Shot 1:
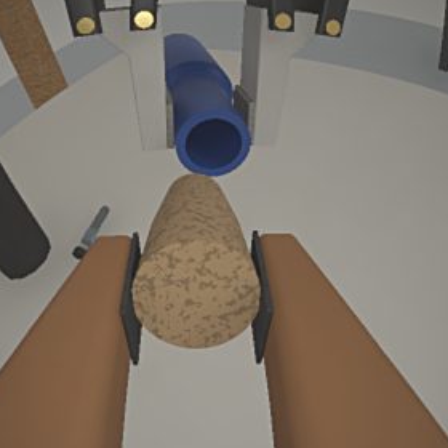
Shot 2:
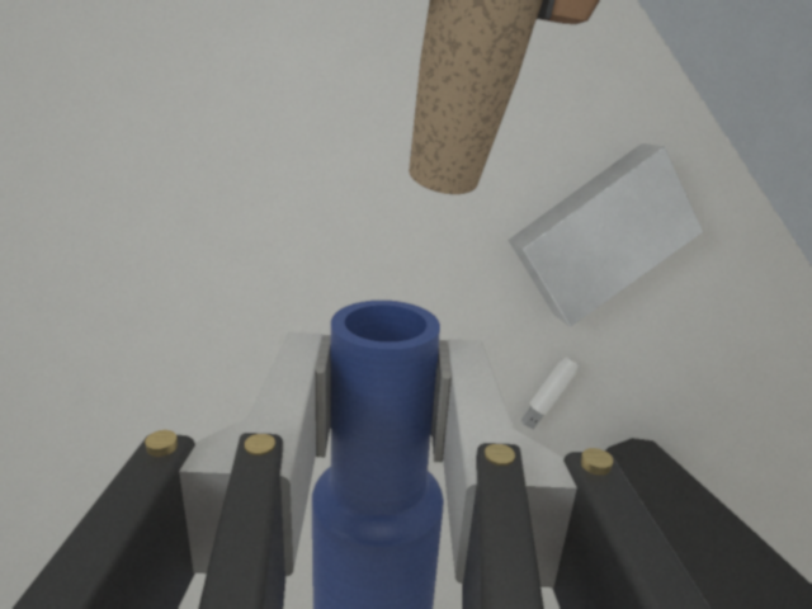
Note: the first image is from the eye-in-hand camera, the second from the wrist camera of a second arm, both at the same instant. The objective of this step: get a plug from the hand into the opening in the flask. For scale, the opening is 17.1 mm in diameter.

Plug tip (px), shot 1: (195, 200)
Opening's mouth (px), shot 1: (213, 144)
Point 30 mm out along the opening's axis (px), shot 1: (234, 199)
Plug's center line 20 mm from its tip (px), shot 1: (195, 236)
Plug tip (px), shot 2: (443, 176)
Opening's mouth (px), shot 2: (385, 322)
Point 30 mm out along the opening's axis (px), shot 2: (392, 179)
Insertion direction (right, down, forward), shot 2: [-0.04, 0.91, 0.41]
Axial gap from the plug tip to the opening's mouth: 3.1 cm
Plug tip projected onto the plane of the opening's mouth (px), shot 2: (431, 326)
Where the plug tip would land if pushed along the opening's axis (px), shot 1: (181, 143)
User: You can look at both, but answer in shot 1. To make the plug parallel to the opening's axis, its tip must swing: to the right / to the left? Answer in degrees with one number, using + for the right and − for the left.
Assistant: -2
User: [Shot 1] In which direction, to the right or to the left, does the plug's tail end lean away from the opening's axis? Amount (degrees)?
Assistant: 2° left
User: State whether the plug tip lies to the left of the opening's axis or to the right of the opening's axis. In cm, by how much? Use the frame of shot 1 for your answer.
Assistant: 0.9 cm left
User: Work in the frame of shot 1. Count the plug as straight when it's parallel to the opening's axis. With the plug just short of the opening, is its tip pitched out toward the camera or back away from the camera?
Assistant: Back away from the camera
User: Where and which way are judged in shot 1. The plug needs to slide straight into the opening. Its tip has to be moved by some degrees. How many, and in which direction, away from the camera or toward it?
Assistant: 16 degrees, toward the camera.
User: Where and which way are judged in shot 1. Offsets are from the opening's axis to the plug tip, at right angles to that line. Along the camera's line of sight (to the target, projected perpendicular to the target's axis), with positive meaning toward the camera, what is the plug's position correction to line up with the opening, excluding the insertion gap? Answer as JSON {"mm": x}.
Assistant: {"mm": -4}
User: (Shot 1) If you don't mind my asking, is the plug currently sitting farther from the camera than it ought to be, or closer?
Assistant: closer
